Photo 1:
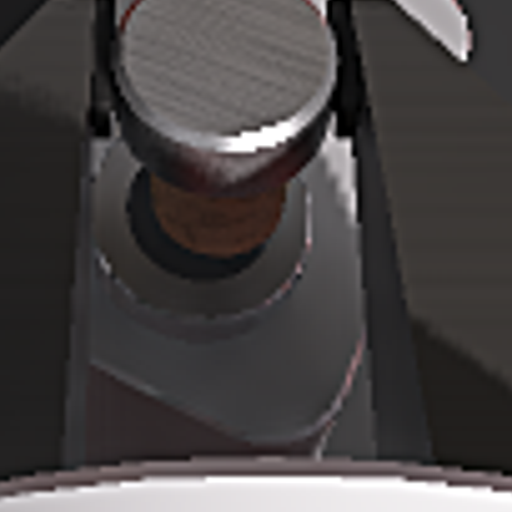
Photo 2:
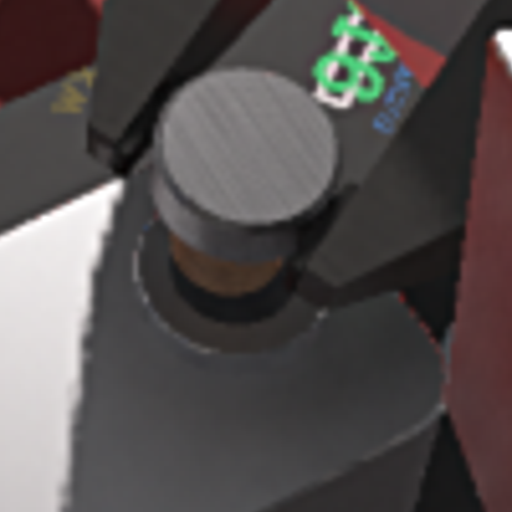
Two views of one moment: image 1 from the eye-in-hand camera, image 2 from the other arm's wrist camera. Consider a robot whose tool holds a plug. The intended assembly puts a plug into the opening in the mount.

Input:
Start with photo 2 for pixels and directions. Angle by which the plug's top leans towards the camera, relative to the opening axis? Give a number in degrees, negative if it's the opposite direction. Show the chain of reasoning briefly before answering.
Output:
Tip at [227, 241]
20 mm back along its center line: [243, 171]
If it were straight, that would be at [235, 157]
The difference has a component of 12.4 px nearer to the camera
At about 6.74 px/mm, that's 12.4 / 6.74 = 1.8 mm
Its top leans asin(1.8 / 20) = 5° that way, so its tip points further from the camera
Answer: 5
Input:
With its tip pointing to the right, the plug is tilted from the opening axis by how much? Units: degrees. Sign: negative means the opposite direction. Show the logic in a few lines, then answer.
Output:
Tip at [227, 241]
20 mm back along its center line: [243, 171]
If it were straight, that would be at [235, 157]
The difference has a component of 8.9 px to the right
At about 8.18 px/mm, that's 8.9 / 8.18 = 1.1 mm
Its top leans asin(1.1 / 20) = 3° that way, so its tip points to the left
Answer: -3
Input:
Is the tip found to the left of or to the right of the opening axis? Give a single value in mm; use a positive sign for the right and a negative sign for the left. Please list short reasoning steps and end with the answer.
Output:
Tip at [227, 241], opening at [233, 267]
Gap along the axis ≈ 4.5 mm
Pushed straight in, it lands at [225, 259]
Its miss has a component of 9.1 px to the left
Scale that way ≈ 7.59 px/mm
Offset = 9.1 / 7.59 = 1.2 mm
Answer: -1.2
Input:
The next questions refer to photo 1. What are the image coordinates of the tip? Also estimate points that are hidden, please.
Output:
[218, 194]
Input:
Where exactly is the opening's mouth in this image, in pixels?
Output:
[200, 209]
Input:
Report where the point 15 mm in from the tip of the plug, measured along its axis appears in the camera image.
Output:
[222, 115]
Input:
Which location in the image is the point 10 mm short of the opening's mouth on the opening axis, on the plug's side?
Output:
[209, 164]
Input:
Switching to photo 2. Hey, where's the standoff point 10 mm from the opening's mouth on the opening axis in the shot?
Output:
[238, 228]
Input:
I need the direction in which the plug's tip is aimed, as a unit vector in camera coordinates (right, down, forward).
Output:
[0.03, 0.58, 0.81]
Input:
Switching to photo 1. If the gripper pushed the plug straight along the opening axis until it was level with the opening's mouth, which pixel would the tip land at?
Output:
[213, 213]
